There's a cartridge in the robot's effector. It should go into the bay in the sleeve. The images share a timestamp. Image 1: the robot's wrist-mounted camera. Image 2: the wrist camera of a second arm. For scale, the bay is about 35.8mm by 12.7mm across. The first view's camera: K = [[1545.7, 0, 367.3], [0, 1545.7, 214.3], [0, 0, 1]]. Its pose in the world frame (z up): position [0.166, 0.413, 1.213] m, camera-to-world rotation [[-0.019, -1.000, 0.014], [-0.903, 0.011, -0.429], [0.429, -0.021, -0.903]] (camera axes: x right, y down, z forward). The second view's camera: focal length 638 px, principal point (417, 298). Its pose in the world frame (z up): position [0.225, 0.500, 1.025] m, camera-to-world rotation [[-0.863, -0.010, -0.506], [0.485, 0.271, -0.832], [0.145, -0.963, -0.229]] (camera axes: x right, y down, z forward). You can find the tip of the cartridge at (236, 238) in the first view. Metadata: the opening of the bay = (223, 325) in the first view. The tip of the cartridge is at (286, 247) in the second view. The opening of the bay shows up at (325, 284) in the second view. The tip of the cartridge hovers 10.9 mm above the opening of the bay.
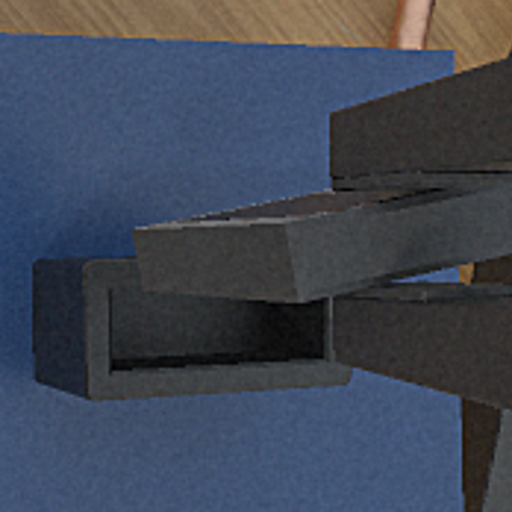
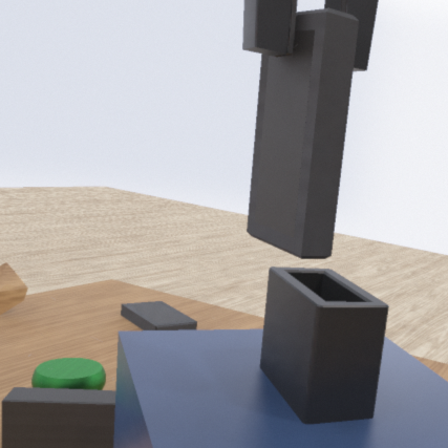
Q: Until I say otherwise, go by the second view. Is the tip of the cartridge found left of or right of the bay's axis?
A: left
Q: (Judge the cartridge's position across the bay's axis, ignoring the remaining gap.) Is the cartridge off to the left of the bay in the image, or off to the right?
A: It's off to the left.
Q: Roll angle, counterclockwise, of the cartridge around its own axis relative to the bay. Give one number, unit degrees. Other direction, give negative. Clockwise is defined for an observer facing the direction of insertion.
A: 10
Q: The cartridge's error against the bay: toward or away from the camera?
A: Toward
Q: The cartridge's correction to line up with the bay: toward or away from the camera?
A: Away
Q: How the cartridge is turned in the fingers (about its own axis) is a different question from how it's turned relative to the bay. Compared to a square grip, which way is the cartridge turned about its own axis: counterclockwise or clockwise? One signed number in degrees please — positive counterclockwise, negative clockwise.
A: 10
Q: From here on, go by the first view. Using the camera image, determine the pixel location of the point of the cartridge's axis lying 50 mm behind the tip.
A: (380, 236)
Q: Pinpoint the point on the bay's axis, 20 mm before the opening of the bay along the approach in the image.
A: (270, 330)
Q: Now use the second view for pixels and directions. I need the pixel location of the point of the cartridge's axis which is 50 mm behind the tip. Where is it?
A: (305, 60)
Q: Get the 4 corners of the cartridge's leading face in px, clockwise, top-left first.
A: (251, 236), (272, 237), (325, 259), (302, 259)
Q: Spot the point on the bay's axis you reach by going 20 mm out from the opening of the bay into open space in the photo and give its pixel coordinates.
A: (333, 217)
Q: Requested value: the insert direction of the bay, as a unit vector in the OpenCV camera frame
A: [-0.15, 0.96, 0.23]
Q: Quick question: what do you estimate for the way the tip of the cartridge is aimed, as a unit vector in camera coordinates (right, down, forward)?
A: [-0.15, 0.96, 0.23]
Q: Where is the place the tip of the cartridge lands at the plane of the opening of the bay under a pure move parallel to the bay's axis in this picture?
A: (282, 285)
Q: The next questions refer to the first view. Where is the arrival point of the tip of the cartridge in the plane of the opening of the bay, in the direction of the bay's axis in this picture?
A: (211, 239)
